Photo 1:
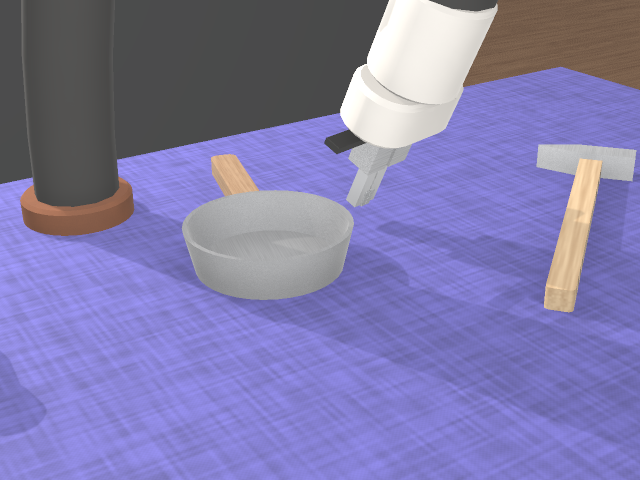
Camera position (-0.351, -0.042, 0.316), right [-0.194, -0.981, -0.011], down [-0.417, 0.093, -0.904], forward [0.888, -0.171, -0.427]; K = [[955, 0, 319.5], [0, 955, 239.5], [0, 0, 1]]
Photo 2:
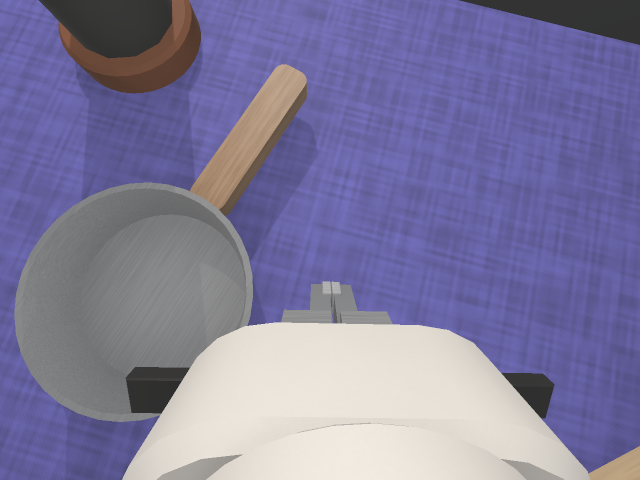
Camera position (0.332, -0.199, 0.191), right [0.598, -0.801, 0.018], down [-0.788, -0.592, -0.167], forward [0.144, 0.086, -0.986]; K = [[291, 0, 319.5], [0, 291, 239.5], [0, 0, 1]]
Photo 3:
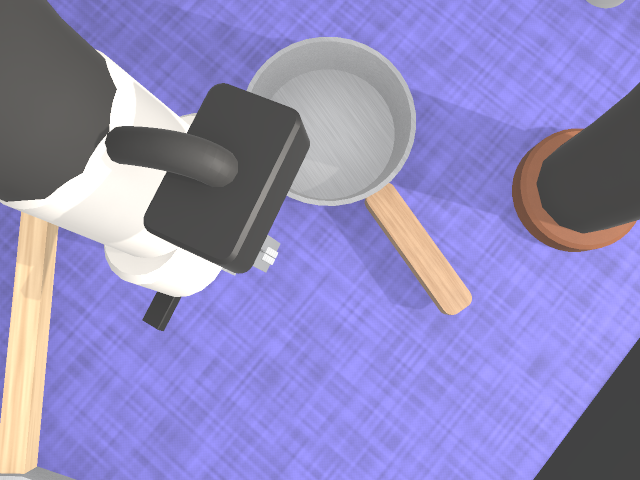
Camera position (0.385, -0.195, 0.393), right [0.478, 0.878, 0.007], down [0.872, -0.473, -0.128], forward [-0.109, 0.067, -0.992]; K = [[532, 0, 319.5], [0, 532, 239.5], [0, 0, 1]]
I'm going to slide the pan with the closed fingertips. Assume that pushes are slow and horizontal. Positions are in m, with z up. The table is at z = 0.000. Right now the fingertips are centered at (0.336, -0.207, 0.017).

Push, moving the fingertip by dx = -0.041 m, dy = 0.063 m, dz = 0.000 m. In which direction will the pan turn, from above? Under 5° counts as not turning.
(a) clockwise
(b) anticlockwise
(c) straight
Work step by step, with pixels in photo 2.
The push goes from (330, 291) to (202, 283).
In photo 2, it goes mostly left.
The center of mass is at (166, 280). Projected to the push's height, it's at (161, 280).
The push's line passes through the center of mass.
Pushing left, through the center of mass, slides it with almost no turn.
Answer: c
